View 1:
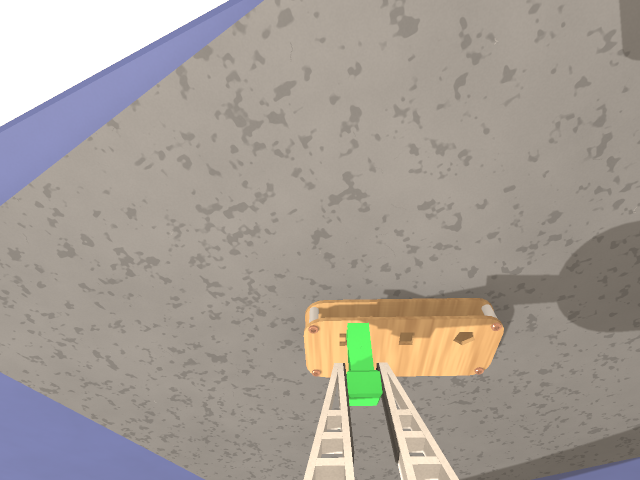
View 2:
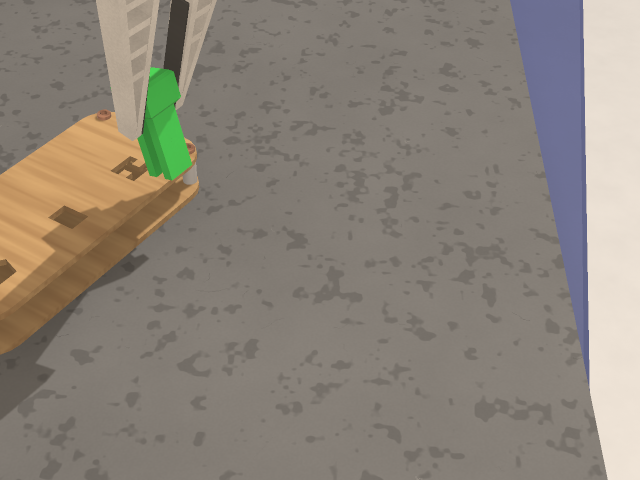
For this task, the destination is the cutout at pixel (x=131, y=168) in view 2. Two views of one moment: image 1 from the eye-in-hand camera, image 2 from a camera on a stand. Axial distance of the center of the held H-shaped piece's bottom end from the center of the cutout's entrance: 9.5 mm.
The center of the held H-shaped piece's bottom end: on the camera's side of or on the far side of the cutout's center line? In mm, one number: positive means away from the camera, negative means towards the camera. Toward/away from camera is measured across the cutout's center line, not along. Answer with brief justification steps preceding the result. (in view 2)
View 2: leading end at [171, 170], cutout at [131, 168]
View 1: leading end at [357, 327], cutout at [348, 339]
Let g be the gap along the axis, d the offset away from view 2's camera, and s the offset to the right in view 2
s ≈ 12.5 mm
In view 2 it looks -1.9 mm out along the axis: 0.81 g + 0.59 d - 0.01 s = -1.9
In view 1 it looks 4.4 mm across the axis (right is positive): -0.77 d - 0.64 s = 4.4
Solving: g = 9.5 mm, d = -16.1 mm
Answer: -16.1

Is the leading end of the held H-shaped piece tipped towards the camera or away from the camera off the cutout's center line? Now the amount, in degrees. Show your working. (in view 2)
Leading end at [171, 170]
20 mm back along its center line: [153, 114]
If it were straight, that would be at [166, 117]
The difference has a component of 5.4 px away from the camera
At about 1.81 px/mm, that's 5.4 / 1.81 = 3.0 mm
Its rear end leans asin(3.0 / 20) = 9° that way, so its leading end points towards the camera
Answer: 9° towards

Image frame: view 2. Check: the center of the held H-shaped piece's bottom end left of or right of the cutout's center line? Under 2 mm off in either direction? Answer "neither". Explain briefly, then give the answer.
Leading end at [171, 170], cutout at [131, 168]
Gap along the axis ≈ 9.5 mm
Pushed straight in, it lands at [173, 193]
Its miss has a component of 38.4 px right
Scale that way ≈ 3.07 px/mm
Offset = 38.4 / 3.07 = 12.5 mm
Answer: Right
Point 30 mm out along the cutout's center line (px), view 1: [352, 392]
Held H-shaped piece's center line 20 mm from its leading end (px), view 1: [360, 369]
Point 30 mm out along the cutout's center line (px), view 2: [122, 91]
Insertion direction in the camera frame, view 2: [-0.02, 0.76, 0.65]
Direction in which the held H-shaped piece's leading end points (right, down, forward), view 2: [0.19, 0.81, 0.55]
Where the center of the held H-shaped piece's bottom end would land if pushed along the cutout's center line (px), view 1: [355, 313]

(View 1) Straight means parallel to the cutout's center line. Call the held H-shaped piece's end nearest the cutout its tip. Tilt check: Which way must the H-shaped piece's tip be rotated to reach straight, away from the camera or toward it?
The tip must be rotated 14° away from the camera.
